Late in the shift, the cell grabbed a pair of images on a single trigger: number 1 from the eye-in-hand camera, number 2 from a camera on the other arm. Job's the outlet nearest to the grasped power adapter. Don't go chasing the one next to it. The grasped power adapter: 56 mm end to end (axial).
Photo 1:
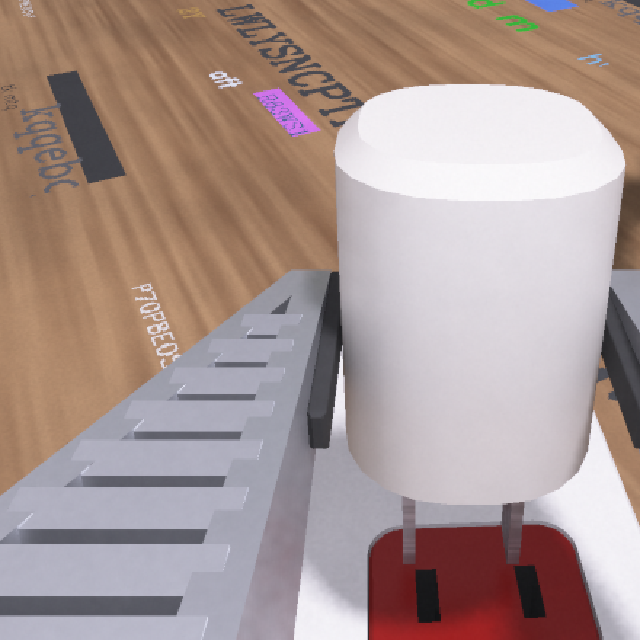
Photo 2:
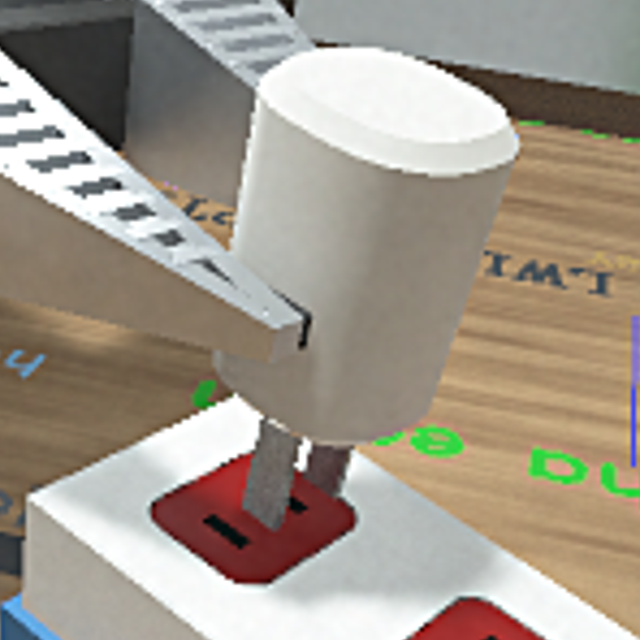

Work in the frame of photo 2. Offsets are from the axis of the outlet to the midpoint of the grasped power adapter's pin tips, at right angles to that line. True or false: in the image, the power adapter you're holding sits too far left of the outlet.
False

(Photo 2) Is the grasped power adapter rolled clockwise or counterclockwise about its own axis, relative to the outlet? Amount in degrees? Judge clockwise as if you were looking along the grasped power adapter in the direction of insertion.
clockwise, 3°

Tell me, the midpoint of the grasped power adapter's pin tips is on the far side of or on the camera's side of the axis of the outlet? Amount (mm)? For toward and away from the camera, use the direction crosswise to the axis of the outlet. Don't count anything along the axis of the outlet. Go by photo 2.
0 mm

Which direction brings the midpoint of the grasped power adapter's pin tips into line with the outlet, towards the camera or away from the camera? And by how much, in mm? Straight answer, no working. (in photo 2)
0 mm

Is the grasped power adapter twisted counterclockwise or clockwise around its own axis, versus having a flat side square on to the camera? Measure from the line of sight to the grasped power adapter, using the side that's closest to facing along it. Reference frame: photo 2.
clockwise

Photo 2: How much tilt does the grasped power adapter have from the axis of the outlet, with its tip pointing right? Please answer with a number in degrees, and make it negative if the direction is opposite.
0
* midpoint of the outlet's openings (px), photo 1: (478, 592)
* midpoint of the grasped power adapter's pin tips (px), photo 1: (459, 545)
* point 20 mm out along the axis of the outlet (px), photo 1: (485, 469)
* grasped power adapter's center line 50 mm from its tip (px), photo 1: (474, 180)
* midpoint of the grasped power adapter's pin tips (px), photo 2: (291, 502)
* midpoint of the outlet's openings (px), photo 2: (256, 514)
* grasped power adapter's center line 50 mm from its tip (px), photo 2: (381, 151)
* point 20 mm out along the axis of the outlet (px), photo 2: (283, 397)
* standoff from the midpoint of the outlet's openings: 4 mm
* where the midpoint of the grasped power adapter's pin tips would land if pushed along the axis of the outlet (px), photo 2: (286, 522)
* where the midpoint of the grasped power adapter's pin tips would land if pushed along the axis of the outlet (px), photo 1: (458, 566)
